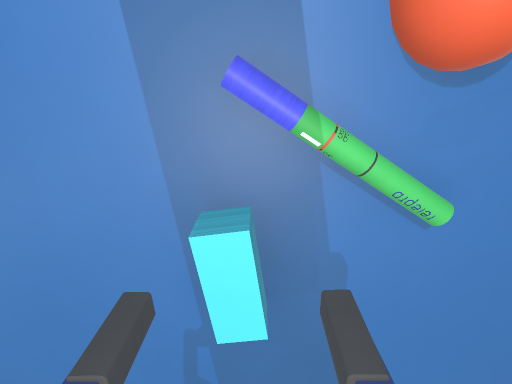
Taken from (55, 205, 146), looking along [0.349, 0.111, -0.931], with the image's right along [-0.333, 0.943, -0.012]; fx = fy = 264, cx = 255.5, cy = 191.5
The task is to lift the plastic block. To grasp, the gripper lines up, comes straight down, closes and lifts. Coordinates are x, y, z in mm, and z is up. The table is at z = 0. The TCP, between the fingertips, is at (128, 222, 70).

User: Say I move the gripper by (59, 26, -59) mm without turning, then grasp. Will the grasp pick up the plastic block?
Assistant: Yes

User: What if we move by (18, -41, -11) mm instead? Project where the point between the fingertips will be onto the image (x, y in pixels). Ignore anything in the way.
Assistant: (132, 286)

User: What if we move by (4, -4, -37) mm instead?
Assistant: (233, 250)

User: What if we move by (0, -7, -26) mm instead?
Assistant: (225, 255)
